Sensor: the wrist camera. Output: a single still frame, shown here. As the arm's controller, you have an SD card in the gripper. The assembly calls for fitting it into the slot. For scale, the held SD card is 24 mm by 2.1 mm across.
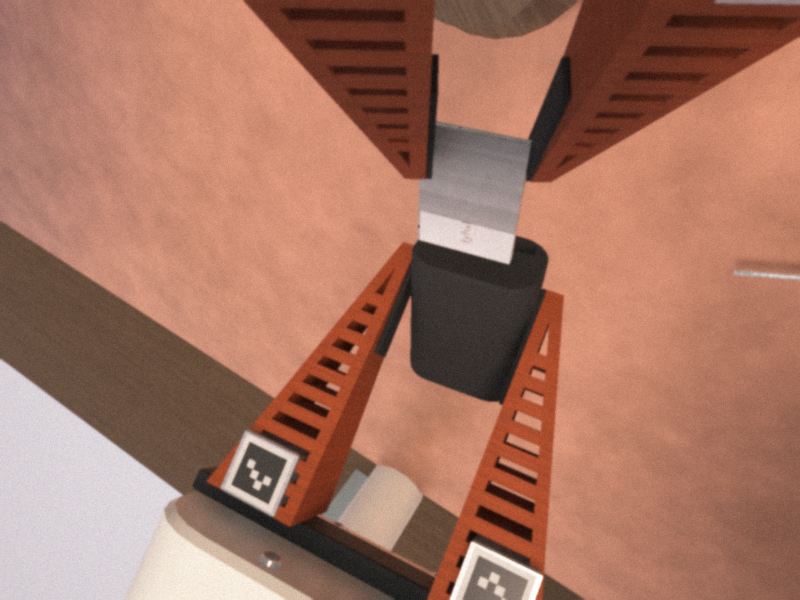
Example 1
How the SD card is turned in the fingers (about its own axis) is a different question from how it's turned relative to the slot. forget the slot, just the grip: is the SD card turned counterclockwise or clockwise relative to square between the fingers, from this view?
clockwise

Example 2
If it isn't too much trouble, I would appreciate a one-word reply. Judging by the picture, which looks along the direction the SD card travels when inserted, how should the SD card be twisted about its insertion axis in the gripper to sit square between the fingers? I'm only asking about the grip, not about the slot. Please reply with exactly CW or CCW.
CCW

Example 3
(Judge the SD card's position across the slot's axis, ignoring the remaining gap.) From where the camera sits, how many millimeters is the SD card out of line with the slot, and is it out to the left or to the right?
6.5 mm, to the left

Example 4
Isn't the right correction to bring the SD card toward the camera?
No

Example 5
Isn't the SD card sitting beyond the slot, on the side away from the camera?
No
